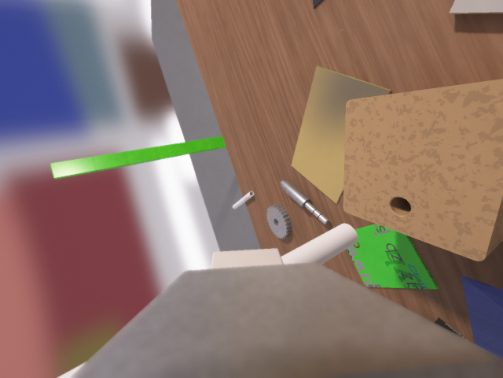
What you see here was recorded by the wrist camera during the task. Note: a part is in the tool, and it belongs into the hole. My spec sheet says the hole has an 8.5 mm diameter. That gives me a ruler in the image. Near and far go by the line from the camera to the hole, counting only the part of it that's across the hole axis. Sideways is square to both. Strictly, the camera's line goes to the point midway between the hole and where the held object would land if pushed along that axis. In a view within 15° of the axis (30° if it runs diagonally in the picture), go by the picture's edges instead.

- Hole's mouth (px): (399, 206)
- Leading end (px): (348, 233)
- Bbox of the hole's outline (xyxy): [389, 197, 410, 215]
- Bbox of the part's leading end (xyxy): [338, 223, 357, 244]
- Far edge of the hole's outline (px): (391, 210)
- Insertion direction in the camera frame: [0.86, -0.25, 0.44]
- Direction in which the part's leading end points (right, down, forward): [0.86, -0.30, 0.42]
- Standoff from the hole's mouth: 34.8 mm
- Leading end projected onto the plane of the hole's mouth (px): (399, 206)
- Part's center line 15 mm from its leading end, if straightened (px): (319, 248)
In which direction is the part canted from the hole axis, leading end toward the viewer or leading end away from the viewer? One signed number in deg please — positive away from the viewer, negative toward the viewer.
-2.3
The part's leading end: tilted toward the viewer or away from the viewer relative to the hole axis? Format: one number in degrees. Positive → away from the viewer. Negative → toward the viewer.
-2.3
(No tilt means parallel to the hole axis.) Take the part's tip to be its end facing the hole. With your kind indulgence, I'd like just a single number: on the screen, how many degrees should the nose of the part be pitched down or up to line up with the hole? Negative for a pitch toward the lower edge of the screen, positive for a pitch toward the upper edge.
-1.8°
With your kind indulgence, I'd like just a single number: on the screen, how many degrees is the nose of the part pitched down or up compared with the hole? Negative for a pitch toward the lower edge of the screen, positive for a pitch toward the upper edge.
+1.8°
